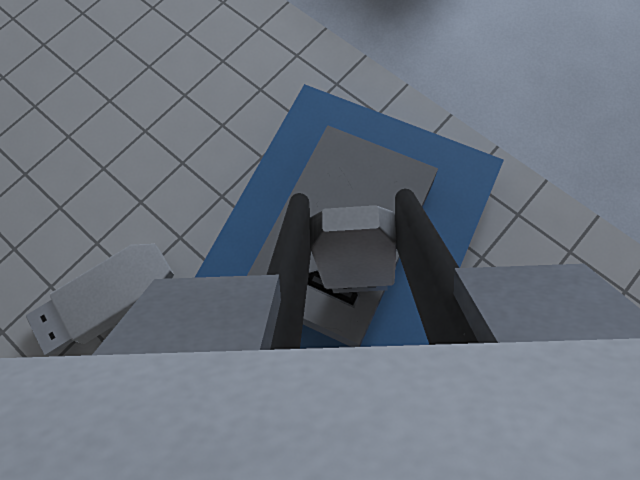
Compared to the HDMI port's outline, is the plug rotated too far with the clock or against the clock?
against

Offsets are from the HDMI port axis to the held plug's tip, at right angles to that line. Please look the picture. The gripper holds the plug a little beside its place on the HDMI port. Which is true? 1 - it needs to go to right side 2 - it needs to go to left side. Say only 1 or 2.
2

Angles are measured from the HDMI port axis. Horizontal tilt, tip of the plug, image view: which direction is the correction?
Left

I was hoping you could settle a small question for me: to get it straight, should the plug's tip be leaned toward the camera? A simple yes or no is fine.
No

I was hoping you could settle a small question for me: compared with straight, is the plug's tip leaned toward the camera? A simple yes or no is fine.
Yes
